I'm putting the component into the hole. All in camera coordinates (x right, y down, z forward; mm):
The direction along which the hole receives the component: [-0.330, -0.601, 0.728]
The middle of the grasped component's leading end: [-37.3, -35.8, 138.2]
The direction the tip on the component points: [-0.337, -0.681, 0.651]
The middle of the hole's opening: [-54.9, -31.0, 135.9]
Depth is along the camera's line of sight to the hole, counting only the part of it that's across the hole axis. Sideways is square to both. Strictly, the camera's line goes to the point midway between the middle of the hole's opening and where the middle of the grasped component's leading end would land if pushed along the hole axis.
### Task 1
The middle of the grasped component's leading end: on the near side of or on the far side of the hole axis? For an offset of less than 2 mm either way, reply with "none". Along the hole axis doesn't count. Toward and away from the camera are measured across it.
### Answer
Near side
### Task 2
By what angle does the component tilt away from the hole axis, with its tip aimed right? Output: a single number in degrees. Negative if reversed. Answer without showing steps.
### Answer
-1
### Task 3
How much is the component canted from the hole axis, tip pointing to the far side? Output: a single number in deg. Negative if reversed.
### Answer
-6
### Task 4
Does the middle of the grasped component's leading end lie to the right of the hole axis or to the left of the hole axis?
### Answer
Right
